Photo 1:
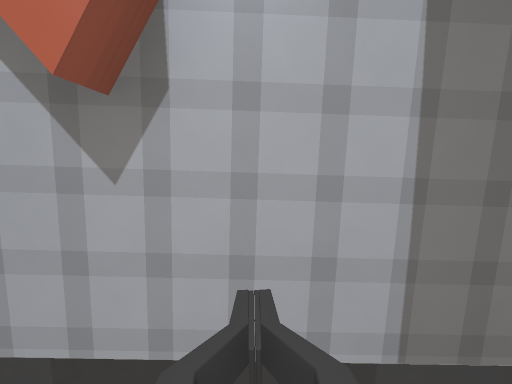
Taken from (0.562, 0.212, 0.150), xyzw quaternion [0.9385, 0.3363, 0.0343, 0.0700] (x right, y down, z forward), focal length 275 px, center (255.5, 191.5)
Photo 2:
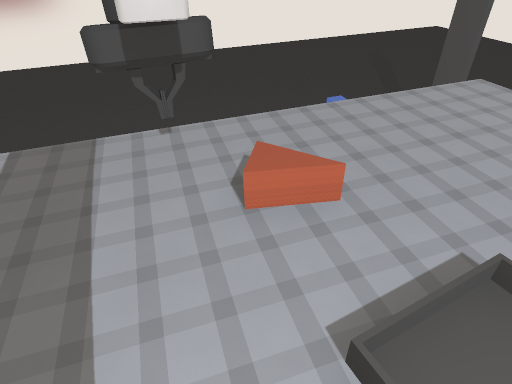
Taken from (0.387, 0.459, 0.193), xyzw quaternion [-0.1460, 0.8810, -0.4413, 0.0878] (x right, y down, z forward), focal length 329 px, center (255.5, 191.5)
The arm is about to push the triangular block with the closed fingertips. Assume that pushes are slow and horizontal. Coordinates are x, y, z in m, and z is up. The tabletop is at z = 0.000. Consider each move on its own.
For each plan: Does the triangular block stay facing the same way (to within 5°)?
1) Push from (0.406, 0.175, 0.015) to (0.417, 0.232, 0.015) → No
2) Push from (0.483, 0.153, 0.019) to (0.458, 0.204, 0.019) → No
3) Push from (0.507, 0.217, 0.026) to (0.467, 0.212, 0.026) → Yes
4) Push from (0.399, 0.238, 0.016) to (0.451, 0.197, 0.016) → No
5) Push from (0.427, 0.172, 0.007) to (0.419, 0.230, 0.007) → No
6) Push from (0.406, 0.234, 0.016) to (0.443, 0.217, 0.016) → No
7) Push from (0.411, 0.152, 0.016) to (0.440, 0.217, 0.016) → No
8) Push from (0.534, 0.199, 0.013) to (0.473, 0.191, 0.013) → No
